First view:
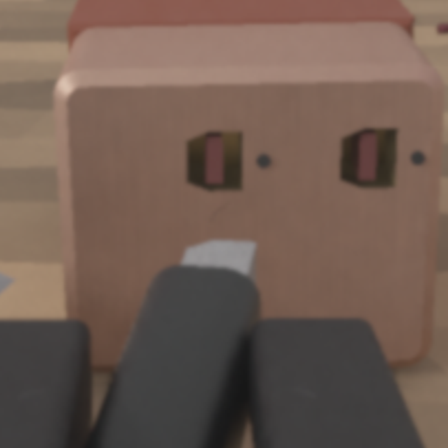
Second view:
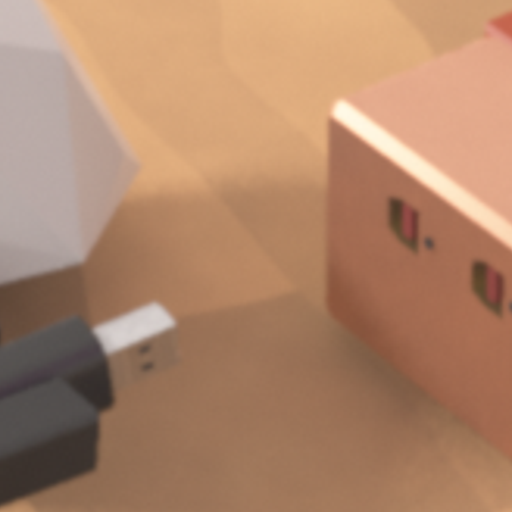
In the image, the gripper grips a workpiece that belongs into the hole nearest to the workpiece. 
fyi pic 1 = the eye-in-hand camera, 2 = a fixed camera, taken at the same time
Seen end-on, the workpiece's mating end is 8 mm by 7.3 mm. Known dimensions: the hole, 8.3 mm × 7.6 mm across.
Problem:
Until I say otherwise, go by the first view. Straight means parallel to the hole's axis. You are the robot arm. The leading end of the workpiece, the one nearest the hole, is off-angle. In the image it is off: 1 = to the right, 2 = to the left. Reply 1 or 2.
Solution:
1
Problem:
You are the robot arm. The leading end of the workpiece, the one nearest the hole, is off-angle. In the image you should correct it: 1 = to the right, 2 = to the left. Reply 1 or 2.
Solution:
2
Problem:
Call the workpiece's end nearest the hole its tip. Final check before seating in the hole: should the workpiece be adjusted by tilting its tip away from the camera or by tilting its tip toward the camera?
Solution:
It should be adjusted by tilting its tip 7° away from the camera.
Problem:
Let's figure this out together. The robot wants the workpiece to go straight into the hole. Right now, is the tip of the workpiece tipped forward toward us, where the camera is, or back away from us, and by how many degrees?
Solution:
Forward toward us, 7 degrees.
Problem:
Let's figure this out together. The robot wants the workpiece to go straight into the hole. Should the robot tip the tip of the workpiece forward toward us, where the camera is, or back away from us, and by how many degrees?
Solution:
Back away from us, 7 degrees.
